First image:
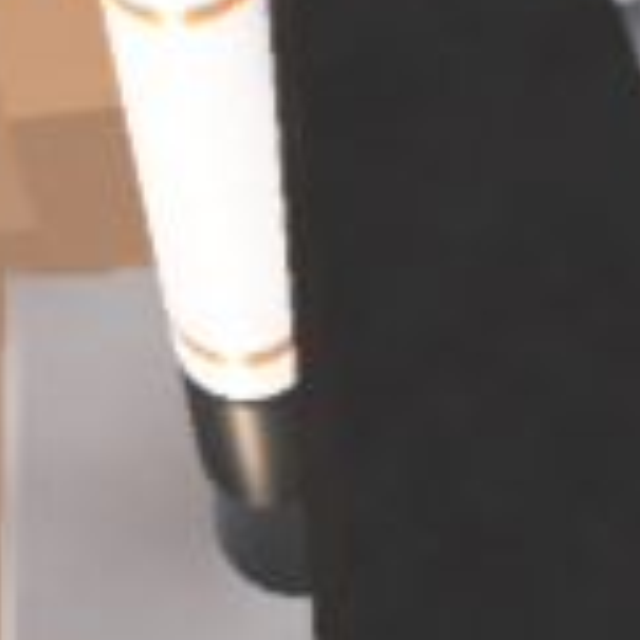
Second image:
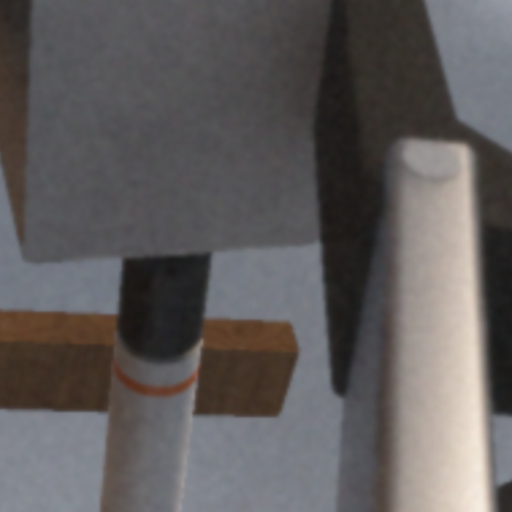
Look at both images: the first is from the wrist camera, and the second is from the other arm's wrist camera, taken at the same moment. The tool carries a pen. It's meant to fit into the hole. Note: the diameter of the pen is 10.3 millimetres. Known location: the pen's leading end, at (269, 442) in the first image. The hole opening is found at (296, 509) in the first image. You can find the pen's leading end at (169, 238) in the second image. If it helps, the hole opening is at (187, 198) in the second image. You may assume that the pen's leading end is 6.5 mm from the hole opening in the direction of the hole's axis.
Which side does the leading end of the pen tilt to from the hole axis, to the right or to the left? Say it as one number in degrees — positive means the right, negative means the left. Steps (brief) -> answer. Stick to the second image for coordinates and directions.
Leading end at (169, 238)
30 mm back along its center line: (148, 428)
If it were straight, that would be at (153, 447)
The difference has a component of 6.3 px to the left
At about 8.15 px/mm, that's 6.3 / 8.15 = 0.8 mm
Its tail end leans asin(0.8 / 30) = 2° that way, so its leading end points to the right
Final answer: 2
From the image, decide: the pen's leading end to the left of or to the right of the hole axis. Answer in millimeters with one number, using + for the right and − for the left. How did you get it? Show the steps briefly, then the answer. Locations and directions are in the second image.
Leading end at (169, 238), hole at (187, 198)
Gap along the axis ≈ 6.5 mm
Pushed straight in, it lands at (172, 189)
Its miss has a component of 15.2 px to the left
Scale that way ≈ 8.87 px/mm
Offset = 15.2 / 8.87 = 1.7 mm
Final answer: -1.7
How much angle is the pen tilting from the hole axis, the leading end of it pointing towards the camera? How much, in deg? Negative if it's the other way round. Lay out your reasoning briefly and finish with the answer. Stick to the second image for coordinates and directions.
Leading end at (169, 238)
30 mm back along its center line: (148, 428)
If it were straight, that would be at (153, 447)
The difference has a component of 17.5 px further from the camera
At about 5.55 px/mm, that's 17.5 / 5.55 = 3.2 mm
Its tail end leans asin(3.2 / 30) = 6° that way, so its leading end points nearer to the camera
Final answer: 6
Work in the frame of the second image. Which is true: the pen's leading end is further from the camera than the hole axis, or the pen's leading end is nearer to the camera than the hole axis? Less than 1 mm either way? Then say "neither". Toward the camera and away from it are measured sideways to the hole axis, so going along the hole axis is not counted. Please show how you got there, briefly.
The second image: leading end at (169, 238), hole at (187, 198)
The first image: leading end at (269, 442), hole at (296, 509)
Let g be the gap along the axis, d the offset away from the second image's camera, and s the offset to the right in the second image
s ≈ -1.7 mm
In the second image it looks 4.7 mm out along the axis: 0.85 g - 0.53 d = 4.7
In the first image it looks -2.0 mm across the axis (right is positive): -0.93 d + 0.37 s = -2.0
Solving: g = 6.4 mm, d = 1.5 mm
Final answer: further
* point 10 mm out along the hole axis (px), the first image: (298, 430)
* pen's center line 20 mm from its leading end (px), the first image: (239, 276)
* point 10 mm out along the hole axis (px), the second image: (181, 273)
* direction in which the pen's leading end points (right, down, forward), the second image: [0.07, -0.88, -0.46]
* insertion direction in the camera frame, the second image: [0.05, -0.93, -0.37]
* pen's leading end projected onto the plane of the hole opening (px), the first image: (268, 493)
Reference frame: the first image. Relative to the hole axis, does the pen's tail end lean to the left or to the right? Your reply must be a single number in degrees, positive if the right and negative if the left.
-6
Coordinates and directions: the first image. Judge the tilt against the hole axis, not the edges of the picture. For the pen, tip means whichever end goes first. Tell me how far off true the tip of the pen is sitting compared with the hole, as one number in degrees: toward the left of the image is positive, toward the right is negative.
-6°
